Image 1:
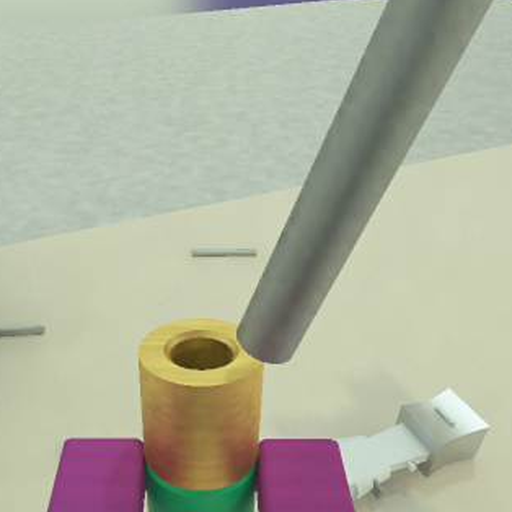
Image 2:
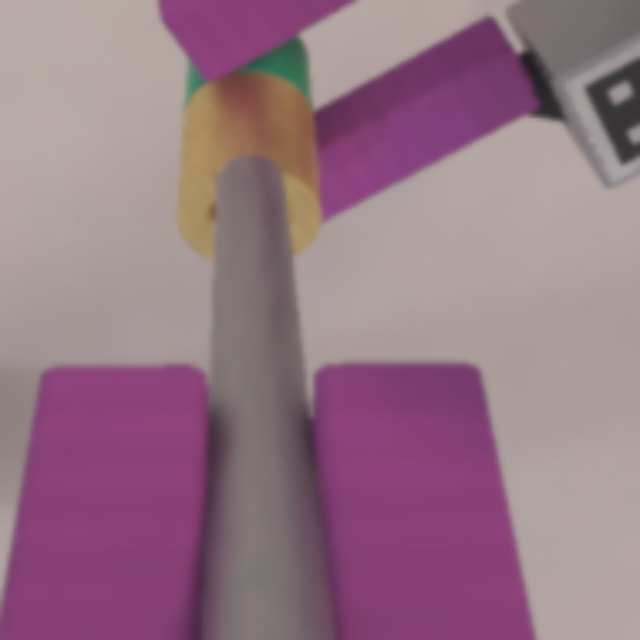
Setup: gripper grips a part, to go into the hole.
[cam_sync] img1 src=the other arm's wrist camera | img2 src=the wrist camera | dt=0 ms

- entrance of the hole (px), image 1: [201, 348]
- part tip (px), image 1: [264, 343]
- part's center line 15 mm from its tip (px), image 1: [332, 210]
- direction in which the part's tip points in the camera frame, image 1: [-0.29, 0.75, 0.59]
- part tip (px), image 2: [250, 185]
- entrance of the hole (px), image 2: [249, 219]
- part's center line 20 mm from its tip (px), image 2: [255, 303]
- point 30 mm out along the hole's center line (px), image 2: [250, 527]
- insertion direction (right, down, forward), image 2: [0.01, -0.61, 0.79]
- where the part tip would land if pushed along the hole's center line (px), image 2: [250, 162]
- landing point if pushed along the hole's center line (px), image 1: [262, 367]
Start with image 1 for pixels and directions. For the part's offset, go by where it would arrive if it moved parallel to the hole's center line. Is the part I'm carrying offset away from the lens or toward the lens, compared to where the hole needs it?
It's offset toward the lens.
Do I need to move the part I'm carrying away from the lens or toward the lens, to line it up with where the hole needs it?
I need to move it away from the lens.
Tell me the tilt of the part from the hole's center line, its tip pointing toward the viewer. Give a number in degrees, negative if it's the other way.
-9
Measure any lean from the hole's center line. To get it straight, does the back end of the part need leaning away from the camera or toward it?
Away from the camera
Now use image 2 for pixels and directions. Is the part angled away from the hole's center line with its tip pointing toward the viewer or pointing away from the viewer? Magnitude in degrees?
20° away
